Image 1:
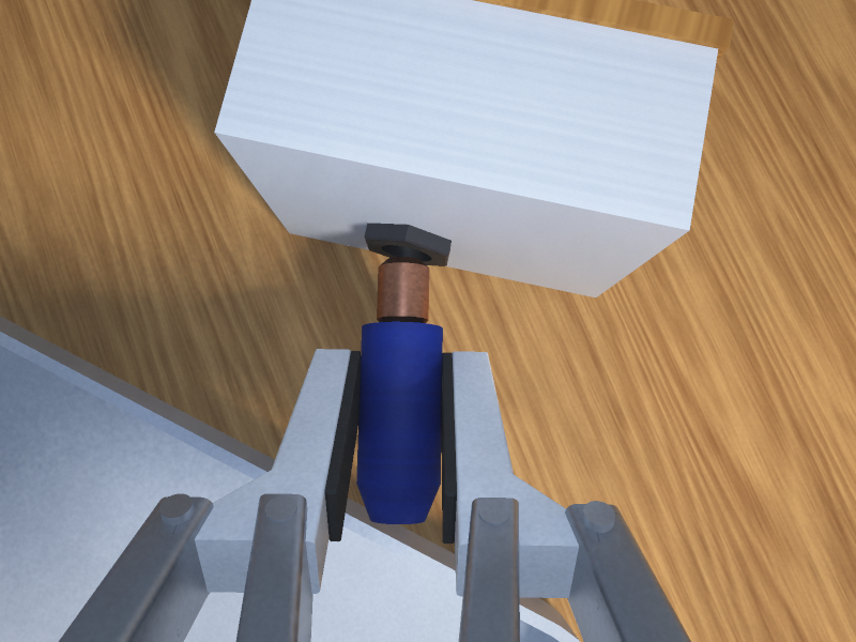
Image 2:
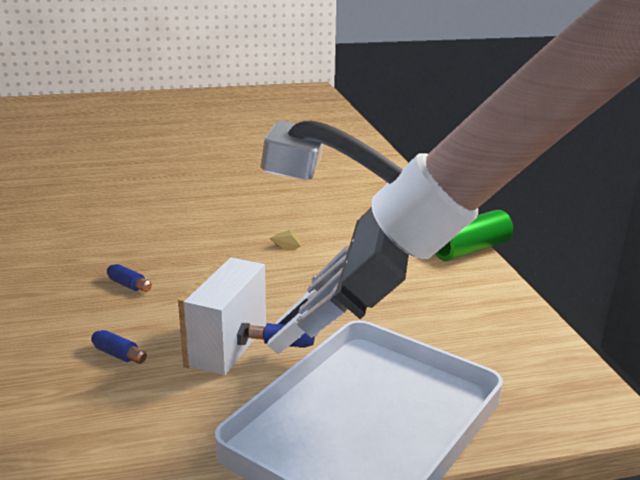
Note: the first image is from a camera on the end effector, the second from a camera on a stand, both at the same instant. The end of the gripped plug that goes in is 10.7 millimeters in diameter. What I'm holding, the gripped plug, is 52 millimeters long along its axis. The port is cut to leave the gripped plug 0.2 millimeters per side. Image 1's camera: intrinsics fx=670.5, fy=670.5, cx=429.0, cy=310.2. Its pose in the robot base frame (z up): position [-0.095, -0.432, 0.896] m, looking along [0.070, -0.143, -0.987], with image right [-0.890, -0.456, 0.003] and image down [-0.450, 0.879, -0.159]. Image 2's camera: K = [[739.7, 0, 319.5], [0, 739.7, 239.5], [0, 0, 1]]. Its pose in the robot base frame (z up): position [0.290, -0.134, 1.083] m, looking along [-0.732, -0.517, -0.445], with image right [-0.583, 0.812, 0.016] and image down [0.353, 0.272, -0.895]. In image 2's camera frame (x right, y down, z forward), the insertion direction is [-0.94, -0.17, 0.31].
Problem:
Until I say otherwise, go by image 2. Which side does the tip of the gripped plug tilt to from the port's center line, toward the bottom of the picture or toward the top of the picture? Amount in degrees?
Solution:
7° down
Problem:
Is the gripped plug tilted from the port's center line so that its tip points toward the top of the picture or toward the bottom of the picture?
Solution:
Down
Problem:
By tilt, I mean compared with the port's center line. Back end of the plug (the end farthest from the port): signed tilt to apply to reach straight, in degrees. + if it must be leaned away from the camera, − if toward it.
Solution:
-9°
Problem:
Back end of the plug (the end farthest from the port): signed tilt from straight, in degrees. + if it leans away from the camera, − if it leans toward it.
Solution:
9°
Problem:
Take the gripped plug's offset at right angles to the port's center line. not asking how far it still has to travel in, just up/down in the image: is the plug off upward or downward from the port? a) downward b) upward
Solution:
b
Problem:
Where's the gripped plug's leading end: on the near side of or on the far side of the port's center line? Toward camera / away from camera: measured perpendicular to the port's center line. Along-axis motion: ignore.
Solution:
Near side
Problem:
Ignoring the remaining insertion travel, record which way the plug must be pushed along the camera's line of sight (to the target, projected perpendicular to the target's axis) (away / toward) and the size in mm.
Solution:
Away, 1.9 mm
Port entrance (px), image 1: (406, 253)
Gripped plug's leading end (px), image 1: (404, 261)
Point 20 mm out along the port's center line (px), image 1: (385, 344)
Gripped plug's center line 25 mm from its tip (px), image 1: (401, 381)
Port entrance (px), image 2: (245, 334)
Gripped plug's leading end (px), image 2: (248, 331)
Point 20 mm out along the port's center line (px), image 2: (269, 339)
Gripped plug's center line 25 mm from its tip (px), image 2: (279, 334)
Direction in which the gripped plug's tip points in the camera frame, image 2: [-0.99, -0.09, 0.14]
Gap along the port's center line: 2.5 mm
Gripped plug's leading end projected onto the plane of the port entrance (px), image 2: (245, 330)
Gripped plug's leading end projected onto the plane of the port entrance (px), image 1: (406, 249)
